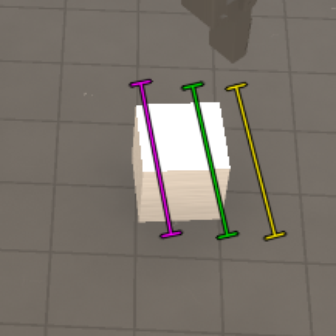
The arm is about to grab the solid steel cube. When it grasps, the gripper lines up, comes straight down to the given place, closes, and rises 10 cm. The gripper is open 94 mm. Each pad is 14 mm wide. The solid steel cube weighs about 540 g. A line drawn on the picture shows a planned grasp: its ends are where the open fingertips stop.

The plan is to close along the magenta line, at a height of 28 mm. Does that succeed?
Yes.
